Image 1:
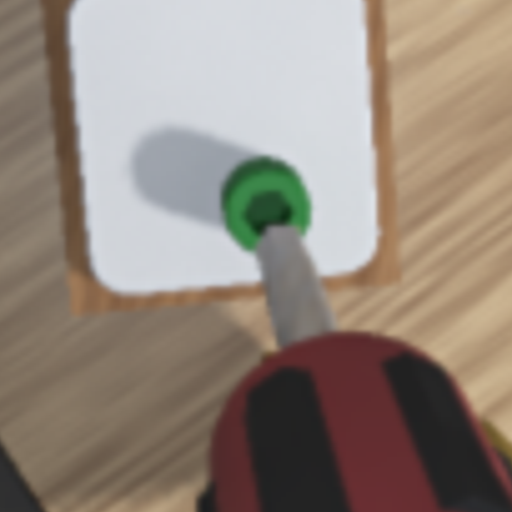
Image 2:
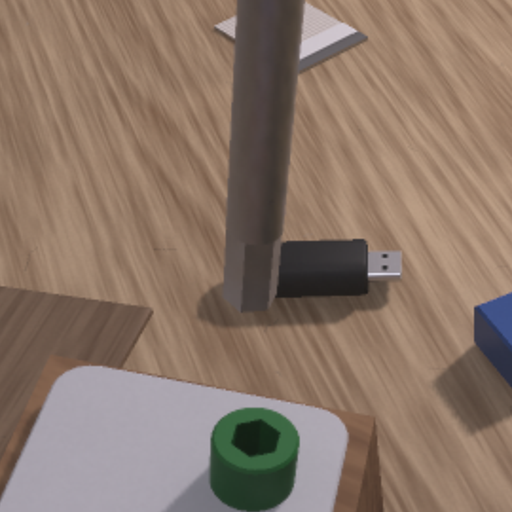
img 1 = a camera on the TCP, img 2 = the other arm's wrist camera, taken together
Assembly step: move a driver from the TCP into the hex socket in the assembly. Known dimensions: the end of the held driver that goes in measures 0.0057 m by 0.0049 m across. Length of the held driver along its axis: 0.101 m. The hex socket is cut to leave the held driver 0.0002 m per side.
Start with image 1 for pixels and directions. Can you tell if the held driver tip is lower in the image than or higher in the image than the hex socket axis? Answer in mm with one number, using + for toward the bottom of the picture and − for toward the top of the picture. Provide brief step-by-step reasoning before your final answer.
Tip at [281, 248], hex socket at [268, 213]
Gap along the axis ≈ 23.2 mm
Pushed straight in, it lands at [266, 198]
Its miss has a component of 15.7 px toward the top of the picture
Scale that way ≈ 8.31 px/mm
Offset = 15.7 / 8.31 = 1.9 mm
=> -1.9
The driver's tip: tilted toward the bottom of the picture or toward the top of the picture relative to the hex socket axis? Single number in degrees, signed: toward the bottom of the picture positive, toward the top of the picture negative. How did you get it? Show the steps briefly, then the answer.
Tip at [281, 248]
50 mm back along its center line: [328, 406]
If it were straight, that would be at [328, 406]
The difference has a component of 0.0 px toward the top of the picture
At about 11.86 px/mm, that's 0.0 / 11.86 = 0.0 mm
Its rear end leans asin(0.0 / 50) = 0° that way
=> 0
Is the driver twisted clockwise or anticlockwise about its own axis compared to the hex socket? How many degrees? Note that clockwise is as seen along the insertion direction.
clockwise, 7°
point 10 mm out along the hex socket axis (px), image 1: [274, 234]
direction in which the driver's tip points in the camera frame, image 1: [-0.18, -0.20, 0.96]
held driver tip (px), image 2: [249, 297]
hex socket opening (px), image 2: [255, 438]
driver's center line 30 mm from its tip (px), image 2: [267, 55]
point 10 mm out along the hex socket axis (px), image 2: [260, 382]
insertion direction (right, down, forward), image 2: [-0.22, 0.67, 0.71]
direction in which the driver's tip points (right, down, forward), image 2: [-0.22, 0.67, 0.71]
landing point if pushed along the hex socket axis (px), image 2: [239, 435]
